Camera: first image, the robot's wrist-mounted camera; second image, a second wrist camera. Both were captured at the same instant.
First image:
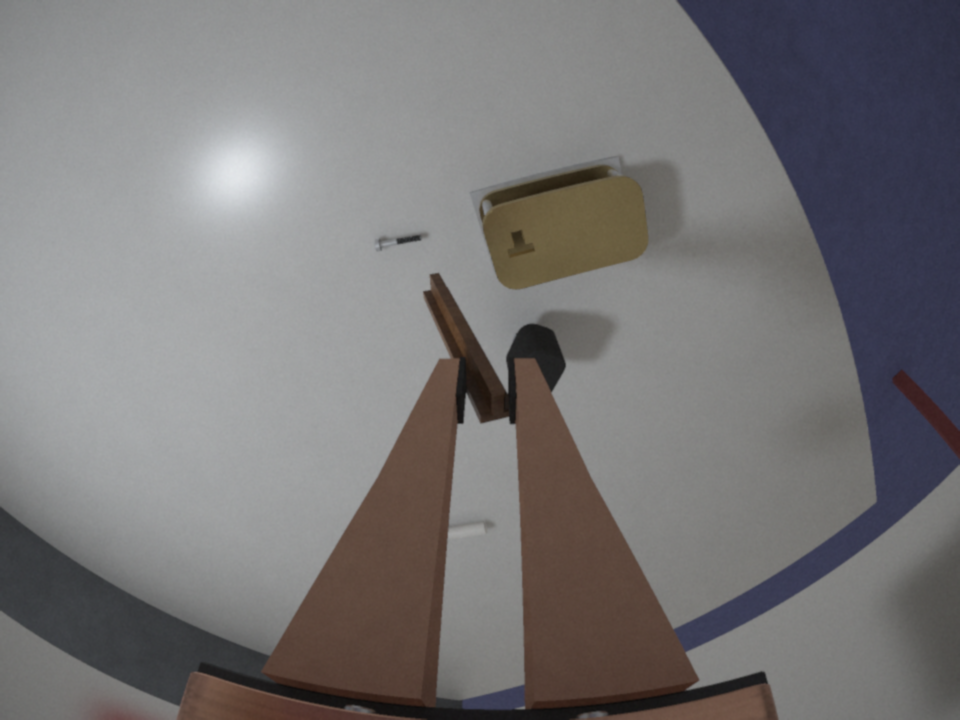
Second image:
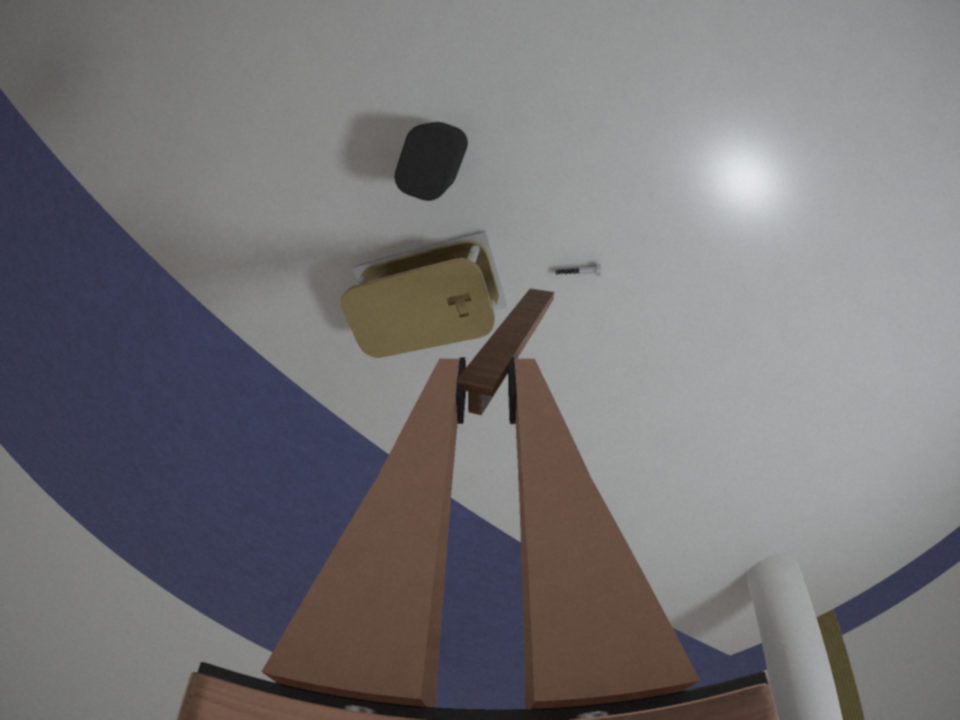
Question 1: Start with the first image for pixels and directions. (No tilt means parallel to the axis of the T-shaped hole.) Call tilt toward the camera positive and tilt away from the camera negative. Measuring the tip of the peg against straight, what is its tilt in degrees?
+5°

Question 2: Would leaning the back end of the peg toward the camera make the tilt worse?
No

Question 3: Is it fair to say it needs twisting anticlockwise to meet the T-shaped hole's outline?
Yes

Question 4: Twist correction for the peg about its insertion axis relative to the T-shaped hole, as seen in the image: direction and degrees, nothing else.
counterclockwise 15°

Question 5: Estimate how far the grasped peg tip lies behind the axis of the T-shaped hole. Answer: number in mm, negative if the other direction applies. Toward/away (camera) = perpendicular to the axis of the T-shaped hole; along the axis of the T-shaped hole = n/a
8.5

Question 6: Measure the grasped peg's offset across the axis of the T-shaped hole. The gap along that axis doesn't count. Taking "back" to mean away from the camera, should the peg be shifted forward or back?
forward

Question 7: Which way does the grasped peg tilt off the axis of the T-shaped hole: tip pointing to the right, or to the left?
Left

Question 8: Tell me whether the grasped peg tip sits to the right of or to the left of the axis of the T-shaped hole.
Left
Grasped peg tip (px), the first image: x=434, y=284
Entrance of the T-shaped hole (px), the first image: x=519, y=243
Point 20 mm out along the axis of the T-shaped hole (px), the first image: x=525, y=257
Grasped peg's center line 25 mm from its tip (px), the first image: x=448, y=310
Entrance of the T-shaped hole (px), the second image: x=460, y=306
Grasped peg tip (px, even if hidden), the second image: x=541, y=301
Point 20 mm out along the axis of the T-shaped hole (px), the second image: x=454, y=324
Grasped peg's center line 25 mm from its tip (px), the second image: x=527, y=321
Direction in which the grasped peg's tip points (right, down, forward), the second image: [0.36, -0.47, 0.81]
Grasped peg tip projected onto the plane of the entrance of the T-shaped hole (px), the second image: x=541, y=287
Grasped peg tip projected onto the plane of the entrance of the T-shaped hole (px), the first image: x=435, y=270

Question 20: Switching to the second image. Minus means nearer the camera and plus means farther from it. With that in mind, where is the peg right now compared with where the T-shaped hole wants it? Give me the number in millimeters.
-18.5 mm

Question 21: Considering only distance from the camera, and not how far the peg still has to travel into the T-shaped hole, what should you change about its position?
Move it farther from the camera
